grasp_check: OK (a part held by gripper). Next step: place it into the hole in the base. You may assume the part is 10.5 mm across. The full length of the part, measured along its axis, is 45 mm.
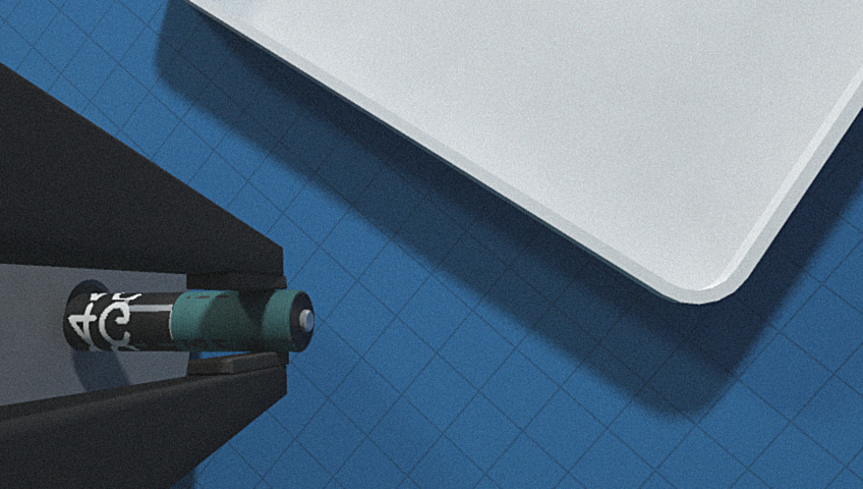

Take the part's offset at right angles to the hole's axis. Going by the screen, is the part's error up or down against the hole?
The error is down on the screen.
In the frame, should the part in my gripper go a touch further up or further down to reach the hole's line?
up
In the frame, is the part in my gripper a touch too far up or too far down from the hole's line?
down
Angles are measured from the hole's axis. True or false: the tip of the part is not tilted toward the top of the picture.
False
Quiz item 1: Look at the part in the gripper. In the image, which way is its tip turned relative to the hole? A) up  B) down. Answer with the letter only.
A
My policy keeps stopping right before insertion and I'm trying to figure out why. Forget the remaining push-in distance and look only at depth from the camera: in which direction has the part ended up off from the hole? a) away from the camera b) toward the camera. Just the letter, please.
b
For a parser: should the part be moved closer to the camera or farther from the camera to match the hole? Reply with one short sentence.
It should be moved farther from the camera.
